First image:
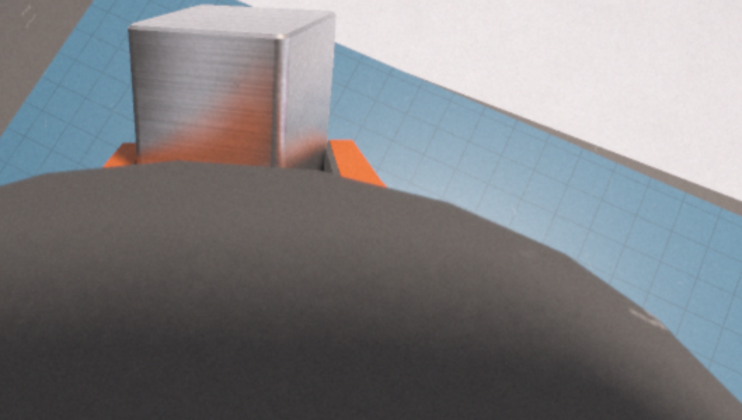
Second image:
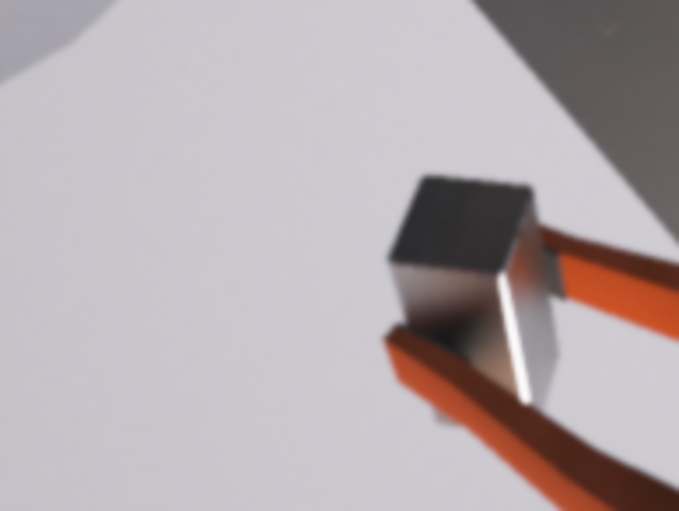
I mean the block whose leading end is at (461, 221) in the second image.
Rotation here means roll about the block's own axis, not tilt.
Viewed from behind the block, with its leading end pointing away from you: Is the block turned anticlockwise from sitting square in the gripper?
no

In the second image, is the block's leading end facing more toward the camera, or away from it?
toward

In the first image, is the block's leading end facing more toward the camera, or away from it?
away

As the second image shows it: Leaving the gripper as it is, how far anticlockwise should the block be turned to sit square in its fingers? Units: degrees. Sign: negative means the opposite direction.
-22

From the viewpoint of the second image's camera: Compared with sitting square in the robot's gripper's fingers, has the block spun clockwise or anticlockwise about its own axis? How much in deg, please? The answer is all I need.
anticlockwise, 22°
